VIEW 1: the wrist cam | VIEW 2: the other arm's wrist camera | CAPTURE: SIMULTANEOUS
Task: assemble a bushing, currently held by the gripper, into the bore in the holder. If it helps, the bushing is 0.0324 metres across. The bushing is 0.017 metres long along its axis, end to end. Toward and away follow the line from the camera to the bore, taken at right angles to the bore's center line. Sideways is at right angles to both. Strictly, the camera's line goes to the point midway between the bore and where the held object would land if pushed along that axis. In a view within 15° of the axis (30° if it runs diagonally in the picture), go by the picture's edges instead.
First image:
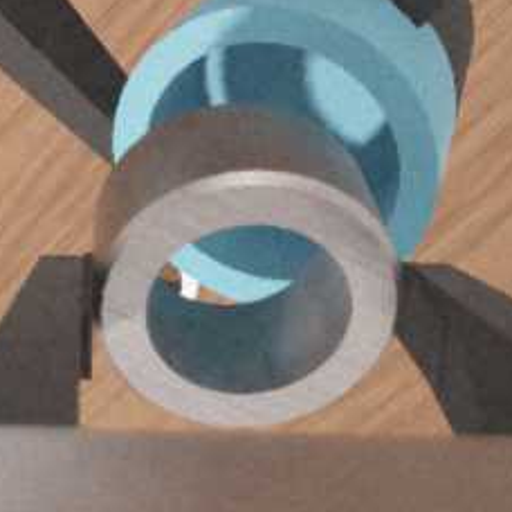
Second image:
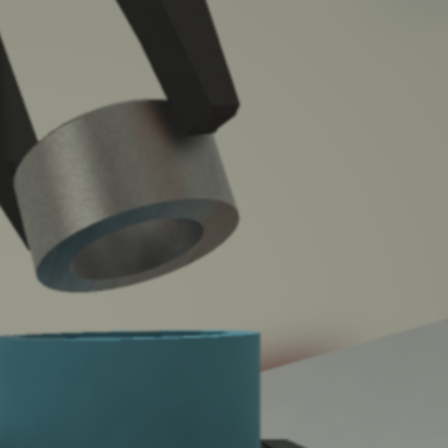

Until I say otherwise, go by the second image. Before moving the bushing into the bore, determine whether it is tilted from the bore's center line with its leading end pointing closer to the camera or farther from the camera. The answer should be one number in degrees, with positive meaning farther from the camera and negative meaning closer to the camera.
-16
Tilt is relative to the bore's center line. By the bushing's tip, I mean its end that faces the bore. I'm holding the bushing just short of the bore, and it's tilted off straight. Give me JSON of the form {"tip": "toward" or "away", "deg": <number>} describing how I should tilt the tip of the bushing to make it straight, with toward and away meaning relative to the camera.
{"tip": "away", "deg": 16}
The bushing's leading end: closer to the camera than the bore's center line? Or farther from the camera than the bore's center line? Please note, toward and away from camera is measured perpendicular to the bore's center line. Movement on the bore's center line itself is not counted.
Farther
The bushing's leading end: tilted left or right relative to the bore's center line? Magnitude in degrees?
Right, 14°
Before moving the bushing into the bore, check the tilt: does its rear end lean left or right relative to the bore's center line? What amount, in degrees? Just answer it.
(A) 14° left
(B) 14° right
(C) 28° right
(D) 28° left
A
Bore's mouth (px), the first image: (267,166)
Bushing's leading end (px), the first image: (231,228)
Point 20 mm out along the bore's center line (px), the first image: (224,240)
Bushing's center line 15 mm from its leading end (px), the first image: (246,303)
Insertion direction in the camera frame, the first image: [0.37, -0.41, 0.83]
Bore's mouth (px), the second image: (121,334)
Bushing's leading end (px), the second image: (136,251)
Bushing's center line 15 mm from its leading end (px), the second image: (112,167)
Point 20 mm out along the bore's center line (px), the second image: (120,205)
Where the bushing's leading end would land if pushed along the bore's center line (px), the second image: (137,333)
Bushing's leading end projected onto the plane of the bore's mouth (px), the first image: (258,182)
